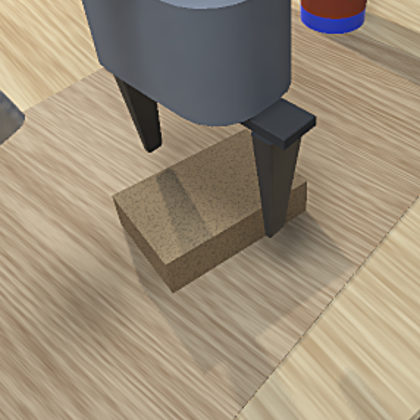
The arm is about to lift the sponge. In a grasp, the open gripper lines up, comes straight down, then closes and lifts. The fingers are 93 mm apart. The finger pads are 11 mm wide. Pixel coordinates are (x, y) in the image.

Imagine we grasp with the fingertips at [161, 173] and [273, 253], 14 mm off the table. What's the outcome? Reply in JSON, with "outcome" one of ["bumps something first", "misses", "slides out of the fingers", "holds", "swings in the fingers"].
{"outcome": "holds"}
